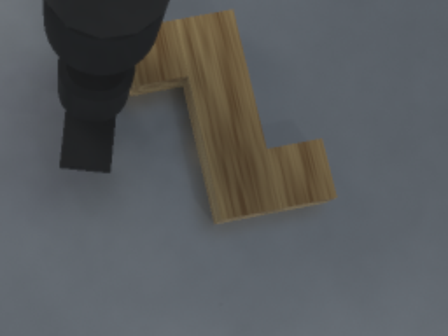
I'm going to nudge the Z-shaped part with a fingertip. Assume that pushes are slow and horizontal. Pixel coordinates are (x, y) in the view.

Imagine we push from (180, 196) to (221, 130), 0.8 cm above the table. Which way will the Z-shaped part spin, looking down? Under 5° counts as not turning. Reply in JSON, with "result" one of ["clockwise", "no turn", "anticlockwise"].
{"result": "anticlockwise"}
